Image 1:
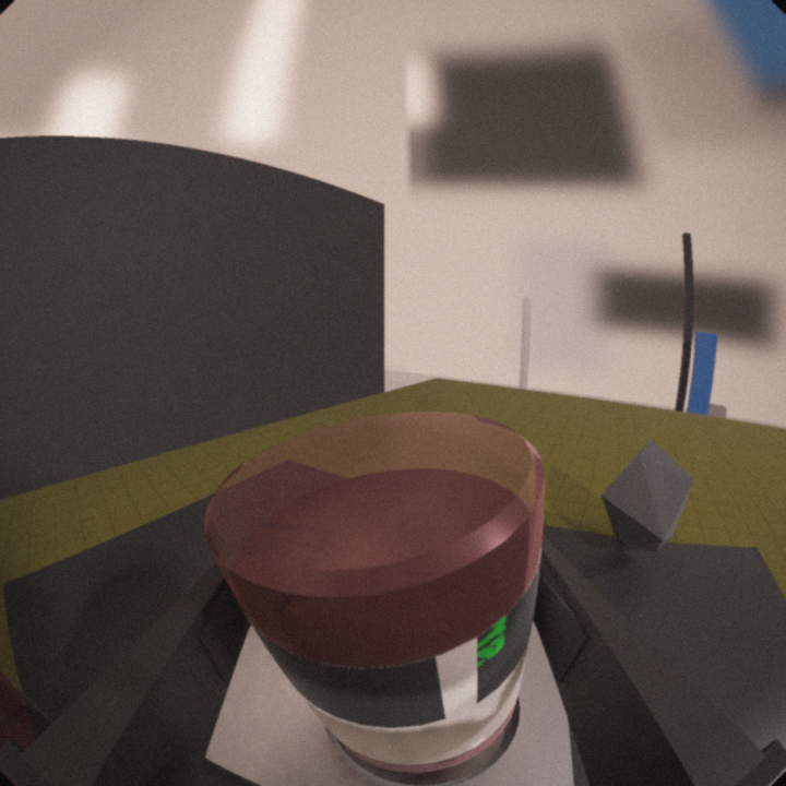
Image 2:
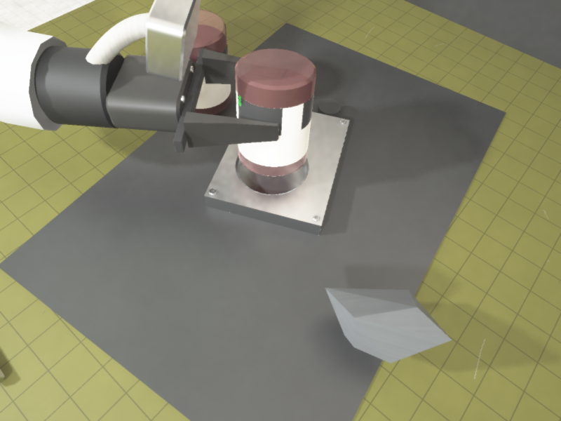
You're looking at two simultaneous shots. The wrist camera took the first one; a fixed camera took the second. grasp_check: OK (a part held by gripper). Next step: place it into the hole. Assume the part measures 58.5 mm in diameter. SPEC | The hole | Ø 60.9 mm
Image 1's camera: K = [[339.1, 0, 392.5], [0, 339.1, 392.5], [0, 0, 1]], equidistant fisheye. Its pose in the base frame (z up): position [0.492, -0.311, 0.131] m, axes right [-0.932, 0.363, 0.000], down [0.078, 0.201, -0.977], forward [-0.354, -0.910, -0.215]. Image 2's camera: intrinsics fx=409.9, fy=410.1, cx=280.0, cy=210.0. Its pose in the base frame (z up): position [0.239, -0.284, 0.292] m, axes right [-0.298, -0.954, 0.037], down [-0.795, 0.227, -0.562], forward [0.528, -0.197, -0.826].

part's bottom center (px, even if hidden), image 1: [419, 690]
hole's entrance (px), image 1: [422, 704]
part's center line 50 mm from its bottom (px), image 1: [394, 589]
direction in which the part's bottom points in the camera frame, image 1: [0.16, 0.96, 0.22]
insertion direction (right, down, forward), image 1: [0.00, 0.98, 0.22]
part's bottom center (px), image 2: [272, 155]
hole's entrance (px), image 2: [272, 165]
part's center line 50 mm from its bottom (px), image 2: [274, 104]
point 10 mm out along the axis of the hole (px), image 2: [272, 157]
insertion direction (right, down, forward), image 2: [-0.04, 0.56, 0.83]
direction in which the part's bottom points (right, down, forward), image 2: [-0.04, 0.68, 0.73]
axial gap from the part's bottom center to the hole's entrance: 12 mm
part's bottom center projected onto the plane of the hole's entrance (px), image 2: [272, 164]
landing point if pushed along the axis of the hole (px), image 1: [417, 704]

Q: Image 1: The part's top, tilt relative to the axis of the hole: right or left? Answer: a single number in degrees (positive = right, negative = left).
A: -9

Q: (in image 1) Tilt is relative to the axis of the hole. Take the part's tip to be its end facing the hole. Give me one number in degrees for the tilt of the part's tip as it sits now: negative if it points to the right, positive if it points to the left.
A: -9°

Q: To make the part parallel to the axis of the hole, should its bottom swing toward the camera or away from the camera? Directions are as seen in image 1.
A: toward

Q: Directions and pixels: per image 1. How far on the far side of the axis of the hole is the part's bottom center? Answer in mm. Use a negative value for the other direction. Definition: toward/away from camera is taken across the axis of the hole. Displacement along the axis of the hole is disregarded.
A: 0

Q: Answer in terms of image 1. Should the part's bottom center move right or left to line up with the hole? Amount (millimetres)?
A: right, 2 mm

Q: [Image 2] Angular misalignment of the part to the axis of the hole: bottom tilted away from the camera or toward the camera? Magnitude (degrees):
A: toward, 9°

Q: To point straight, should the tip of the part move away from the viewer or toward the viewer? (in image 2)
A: away
